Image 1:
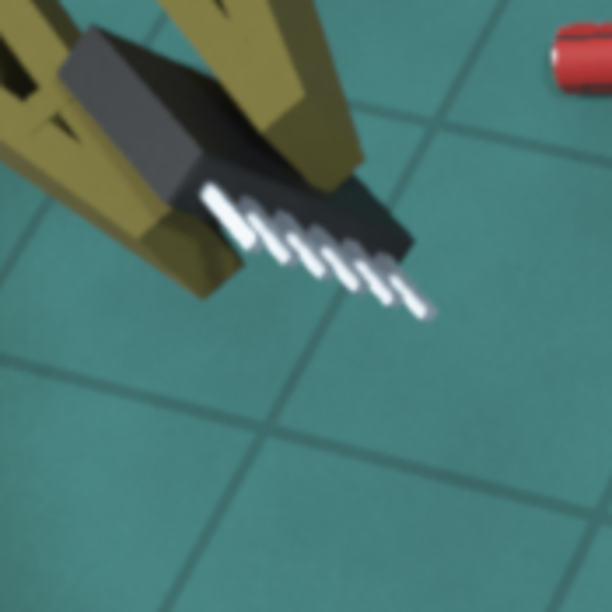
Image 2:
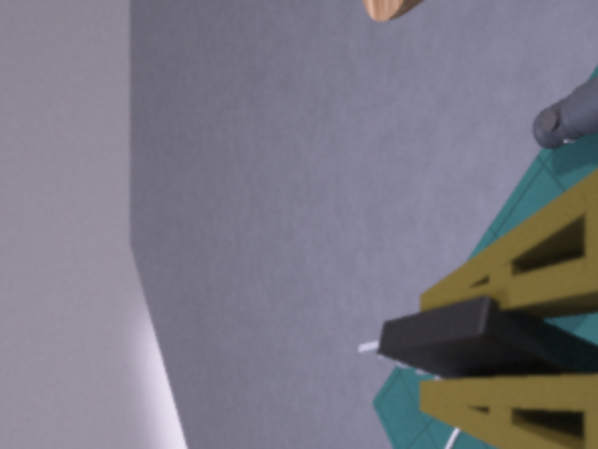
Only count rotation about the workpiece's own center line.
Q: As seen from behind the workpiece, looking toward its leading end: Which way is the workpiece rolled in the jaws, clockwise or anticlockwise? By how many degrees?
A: Clockwise, 16.7 deg
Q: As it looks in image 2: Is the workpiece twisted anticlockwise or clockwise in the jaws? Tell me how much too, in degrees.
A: Clockwise, 16.7 deg
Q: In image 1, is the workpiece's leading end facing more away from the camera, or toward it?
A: Toward
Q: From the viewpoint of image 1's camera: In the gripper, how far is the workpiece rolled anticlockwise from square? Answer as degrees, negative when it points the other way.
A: 16.7
